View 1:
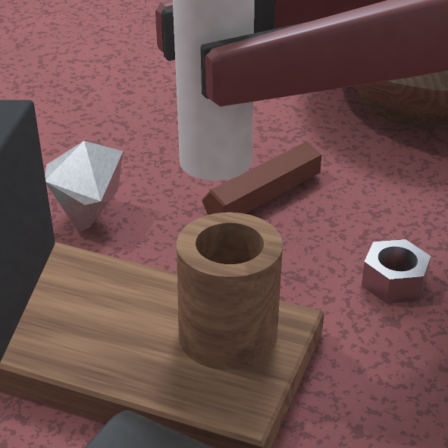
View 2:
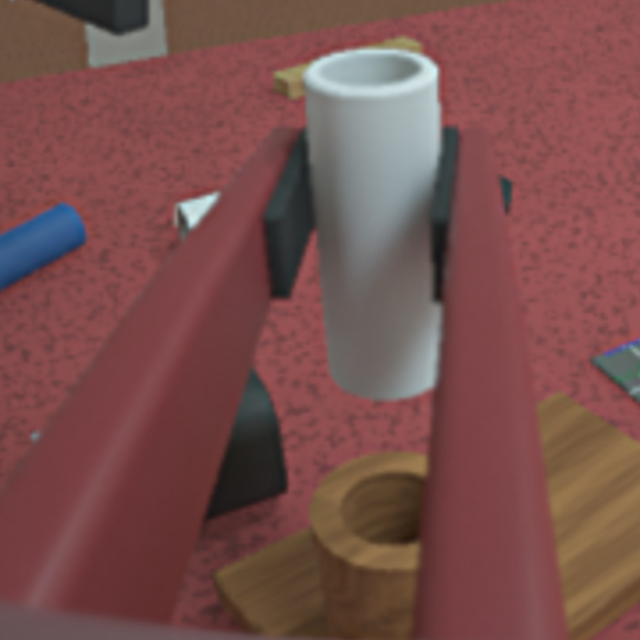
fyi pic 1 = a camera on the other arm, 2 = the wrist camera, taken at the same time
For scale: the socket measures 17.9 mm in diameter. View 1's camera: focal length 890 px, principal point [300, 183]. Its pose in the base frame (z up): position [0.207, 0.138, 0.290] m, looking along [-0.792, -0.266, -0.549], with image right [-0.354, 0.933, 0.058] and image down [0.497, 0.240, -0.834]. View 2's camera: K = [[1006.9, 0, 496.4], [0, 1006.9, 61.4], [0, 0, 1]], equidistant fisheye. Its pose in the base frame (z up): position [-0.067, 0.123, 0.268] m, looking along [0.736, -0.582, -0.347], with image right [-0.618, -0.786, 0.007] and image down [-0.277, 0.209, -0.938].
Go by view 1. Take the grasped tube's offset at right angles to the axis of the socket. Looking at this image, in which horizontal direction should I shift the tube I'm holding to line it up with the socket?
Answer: To the right.
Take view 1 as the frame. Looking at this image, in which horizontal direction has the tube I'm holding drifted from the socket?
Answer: To the left.
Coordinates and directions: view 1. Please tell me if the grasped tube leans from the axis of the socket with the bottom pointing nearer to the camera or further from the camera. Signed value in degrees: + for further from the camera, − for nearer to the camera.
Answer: 1
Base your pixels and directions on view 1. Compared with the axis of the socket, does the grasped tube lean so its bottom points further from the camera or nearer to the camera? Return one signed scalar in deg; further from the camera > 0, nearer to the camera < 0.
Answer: 1
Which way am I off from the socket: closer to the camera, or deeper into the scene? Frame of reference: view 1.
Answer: Closer to the camera.
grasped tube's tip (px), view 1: [216, 160]
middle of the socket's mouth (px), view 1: [229, 242]
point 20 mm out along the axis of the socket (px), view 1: [231, 179]
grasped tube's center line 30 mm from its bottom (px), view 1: [214, 47]
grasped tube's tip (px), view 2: [387, 364]
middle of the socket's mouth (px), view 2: [394, 507]
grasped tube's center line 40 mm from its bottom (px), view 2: [372, 121]
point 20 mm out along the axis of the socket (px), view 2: [387, 416]
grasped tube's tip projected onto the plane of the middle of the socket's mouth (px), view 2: [395, 489]
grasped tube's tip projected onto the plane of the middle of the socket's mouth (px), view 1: [215, 247]
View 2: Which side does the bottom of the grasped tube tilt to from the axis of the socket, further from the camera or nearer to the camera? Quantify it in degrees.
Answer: nearer, 1°
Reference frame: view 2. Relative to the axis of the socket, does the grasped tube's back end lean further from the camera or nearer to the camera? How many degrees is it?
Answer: further, 1°
